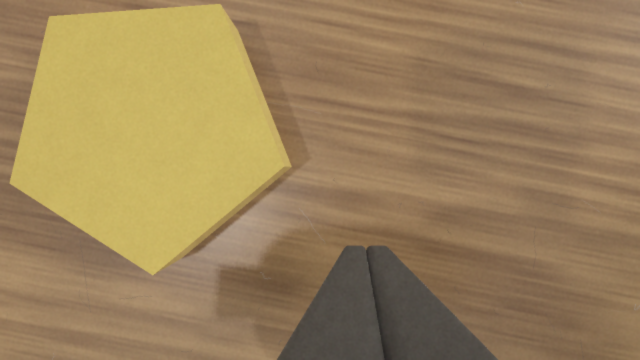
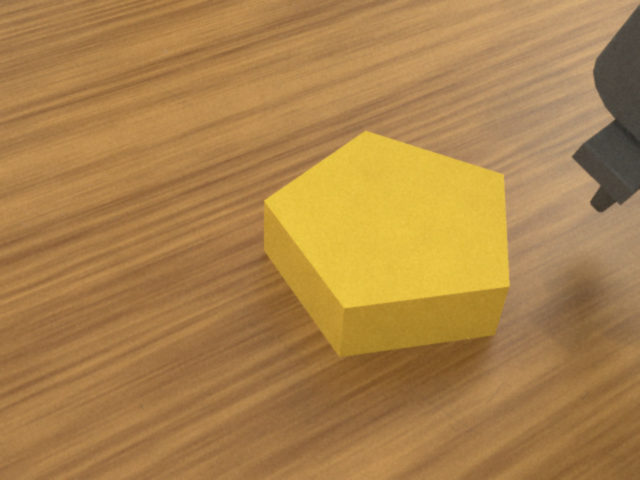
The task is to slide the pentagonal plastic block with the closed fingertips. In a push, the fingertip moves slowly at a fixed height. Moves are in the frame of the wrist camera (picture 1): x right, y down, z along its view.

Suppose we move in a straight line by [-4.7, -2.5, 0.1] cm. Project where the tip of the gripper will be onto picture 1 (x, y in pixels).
[203, 164]

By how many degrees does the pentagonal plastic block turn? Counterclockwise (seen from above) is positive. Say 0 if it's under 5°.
0

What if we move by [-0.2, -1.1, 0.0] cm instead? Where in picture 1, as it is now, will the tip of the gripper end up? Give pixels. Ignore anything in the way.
[359, 213]

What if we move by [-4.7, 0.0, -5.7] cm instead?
[99, 315]
